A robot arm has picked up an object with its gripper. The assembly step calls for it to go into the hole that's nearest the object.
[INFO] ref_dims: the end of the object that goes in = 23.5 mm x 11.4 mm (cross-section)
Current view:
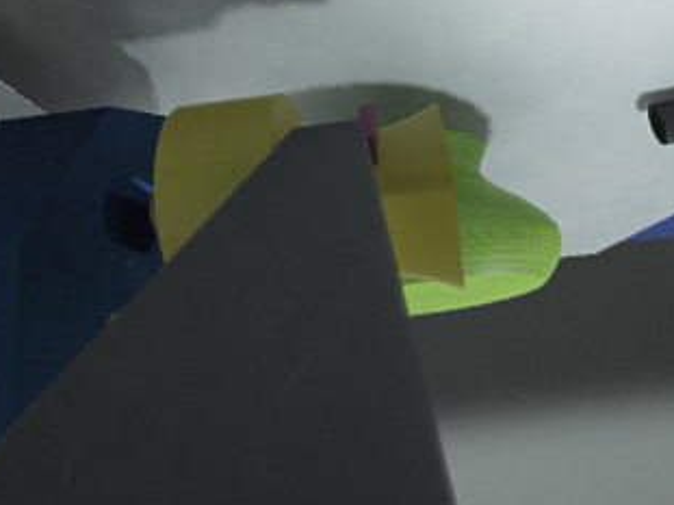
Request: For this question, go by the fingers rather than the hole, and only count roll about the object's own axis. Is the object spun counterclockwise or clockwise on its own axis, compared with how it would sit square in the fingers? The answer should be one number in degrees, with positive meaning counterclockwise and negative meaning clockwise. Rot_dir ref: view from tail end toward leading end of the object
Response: 0
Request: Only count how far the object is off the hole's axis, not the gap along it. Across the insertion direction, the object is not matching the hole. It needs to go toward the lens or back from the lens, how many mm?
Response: Back from the lens, 4.7 mm.
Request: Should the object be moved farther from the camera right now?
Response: Yes
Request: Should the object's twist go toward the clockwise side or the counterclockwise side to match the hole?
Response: counterclockwise
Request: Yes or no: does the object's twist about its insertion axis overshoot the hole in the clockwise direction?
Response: Yes
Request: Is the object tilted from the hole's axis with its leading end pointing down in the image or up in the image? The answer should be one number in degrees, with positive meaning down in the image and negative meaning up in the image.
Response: 0
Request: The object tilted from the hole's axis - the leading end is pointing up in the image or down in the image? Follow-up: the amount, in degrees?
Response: 0 degrees
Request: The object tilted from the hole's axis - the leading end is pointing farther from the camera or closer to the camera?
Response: Farther
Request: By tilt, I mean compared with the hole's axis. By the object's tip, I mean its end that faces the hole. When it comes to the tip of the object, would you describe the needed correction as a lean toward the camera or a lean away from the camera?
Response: Toward
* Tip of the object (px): (169, 226)
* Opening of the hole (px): (137, 214)
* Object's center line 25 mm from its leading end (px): (275, 213)
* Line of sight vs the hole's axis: 62 degrees
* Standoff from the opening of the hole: 1.02 cm
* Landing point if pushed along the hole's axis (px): (126, 232)
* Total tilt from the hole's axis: 3 degrees
